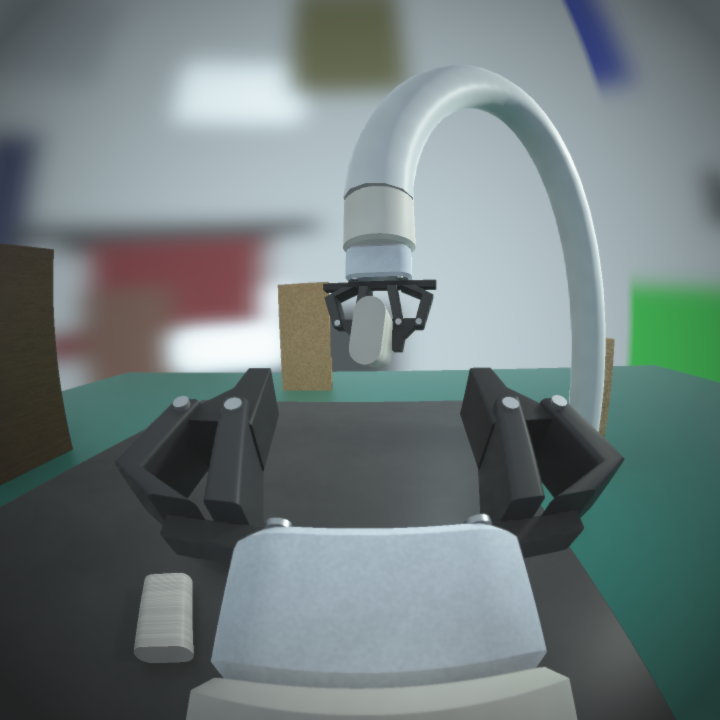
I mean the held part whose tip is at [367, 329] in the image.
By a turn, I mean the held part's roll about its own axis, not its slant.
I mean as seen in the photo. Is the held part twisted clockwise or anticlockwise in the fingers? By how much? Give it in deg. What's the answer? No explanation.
7° clockwise
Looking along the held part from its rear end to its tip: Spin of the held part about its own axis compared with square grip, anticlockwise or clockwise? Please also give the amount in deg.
7° anticlockwise
